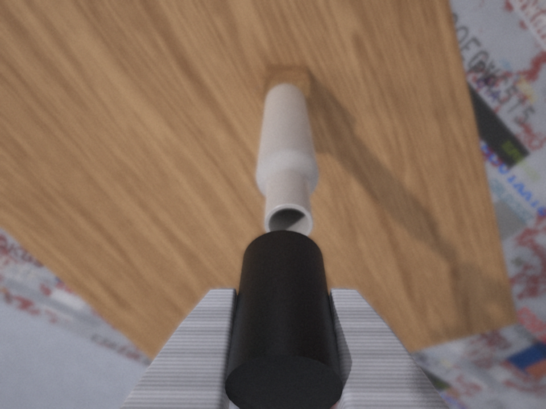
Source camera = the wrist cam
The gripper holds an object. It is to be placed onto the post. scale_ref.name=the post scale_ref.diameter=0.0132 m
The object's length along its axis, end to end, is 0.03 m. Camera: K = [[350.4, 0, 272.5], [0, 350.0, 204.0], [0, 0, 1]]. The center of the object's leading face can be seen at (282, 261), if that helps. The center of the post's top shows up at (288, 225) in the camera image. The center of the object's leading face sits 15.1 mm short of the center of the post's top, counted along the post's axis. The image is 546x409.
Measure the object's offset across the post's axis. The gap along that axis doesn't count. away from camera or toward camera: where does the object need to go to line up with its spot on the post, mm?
away from camera, 0.6 mm
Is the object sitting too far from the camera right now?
No
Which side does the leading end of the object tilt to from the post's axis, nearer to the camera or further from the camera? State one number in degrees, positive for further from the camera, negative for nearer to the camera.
0.0
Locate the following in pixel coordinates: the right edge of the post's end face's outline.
(313, 224)
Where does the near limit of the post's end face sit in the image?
(288, 204)
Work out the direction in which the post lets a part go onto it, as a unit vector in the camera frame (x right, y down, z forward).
[0.02, -0.54, 0.84]
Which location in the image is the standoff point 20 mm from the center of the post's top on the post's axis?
(290, 278)
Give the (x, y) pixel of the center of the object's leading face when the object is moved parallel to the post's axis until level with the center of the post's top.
(282, 223)
